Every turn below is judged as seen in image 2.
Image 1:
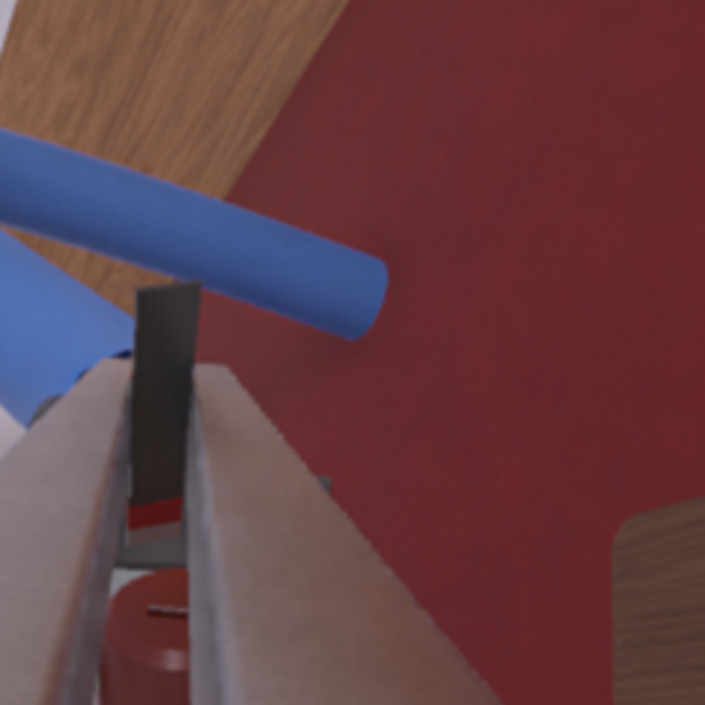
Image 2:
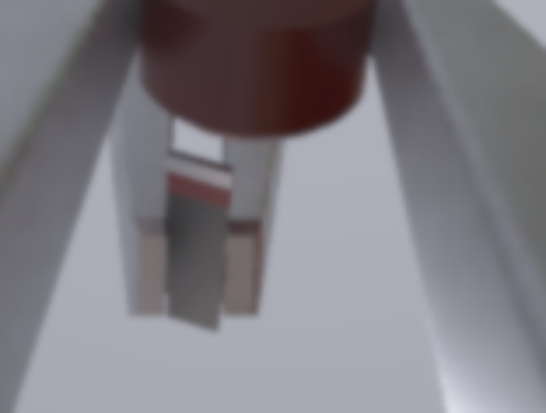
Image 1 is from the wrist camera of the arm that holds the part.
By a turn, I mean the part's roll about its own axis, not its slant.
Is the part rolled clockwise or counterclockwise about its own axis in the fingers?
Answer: Clockwise
